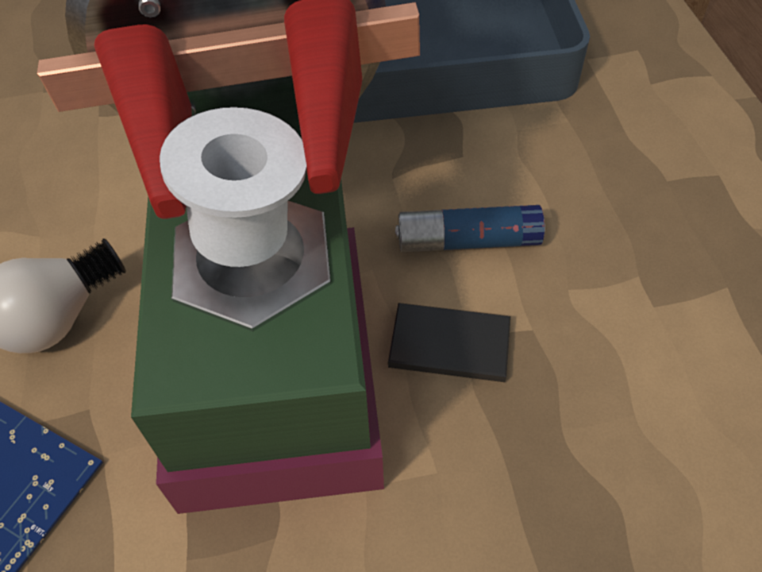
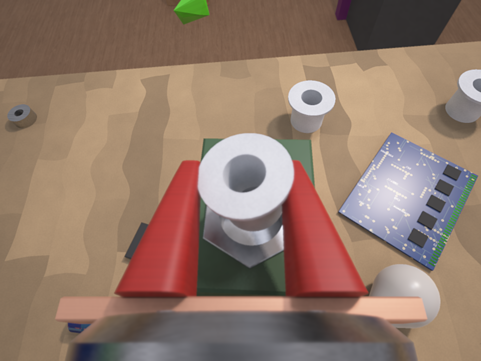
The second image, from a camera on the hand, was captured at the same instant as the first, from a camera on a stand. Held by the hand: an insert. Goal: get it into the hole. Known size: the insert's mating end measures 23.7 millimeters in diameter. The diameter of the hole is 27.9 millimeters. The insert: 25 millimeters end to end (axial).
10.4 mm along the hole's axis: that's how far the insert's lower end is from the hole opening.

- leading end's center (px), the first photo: [239, 228]
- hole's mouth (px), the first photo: [250, 252]
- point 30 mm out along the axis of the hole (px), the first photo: [228, 172]
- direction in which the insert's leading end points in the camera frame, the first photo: [-0.11, 0.58, 0.80]
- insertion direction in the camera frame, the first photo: [0.02, 0.57, 0.82]
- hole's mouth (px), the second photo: [251, 213]
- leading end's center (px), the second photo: [254, 202]
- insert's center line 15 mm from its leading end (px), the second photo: [248, 186]
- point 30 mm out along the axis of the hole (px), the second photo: [250, 180]
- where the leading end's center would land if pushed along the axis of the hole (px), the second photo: [254, 212]
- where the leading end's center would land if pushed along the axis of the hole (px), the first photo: [245, 254]
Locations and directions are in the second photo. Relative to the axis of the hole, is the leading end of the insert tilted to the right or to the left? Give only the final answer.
right
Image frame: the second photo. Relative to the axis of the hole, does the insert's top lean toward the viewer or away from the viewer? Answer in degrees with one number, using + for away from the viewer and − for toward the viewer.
0
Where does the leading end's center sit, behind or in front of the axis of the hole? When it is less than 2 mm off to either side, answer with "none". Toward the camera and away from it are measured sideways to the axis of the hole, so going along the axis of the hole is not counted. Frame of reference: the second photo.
none
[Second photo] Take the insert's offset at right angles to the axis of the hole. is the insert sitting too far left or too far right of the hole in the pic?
too far right
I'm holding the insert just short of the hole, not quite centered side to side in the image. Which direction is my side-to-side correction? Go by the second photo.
Leftward.
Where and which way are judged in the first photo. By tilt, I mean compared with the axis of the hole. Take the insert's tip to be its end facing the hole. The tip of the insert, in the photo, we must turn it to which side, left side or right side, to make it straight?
right
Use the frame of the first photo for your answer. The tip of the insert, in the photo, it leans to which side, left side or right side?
left
